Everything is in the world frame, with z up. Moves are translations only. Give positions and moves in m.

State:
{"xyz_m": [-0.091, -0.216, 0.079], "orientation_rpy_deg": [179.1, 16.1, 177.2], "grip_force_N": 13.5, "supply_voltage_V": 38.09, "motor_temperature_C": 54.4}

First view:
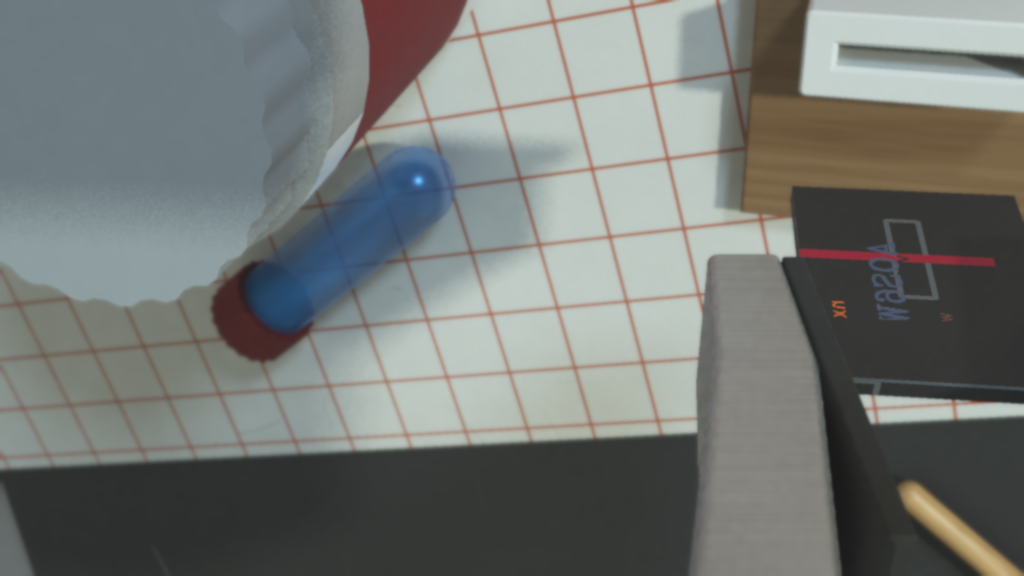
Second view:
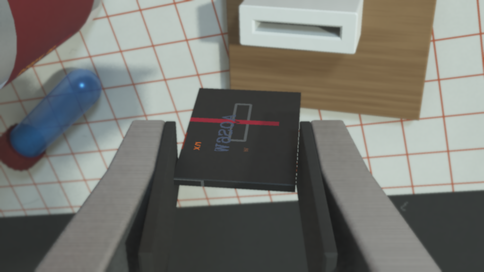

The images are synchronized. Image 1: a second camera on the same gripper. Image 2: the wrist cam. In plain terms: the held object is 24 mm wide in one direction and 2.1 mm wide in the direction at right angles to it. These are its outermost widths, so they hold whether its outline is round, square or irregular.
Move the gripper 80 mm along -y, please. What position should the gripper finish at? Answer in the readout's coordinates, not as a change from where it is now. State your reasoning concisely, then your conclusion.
Now at [-0.091, -0.216, 0.079]
Move by [0.000, -0.080, 0.000]
x: -0.091 + 0.000 = -0.091
y: -0.216 - 0.080 = -0.296
z: 0.079 + 0.000 = 0.079
=> [-0.091, -0.296, 0.079]
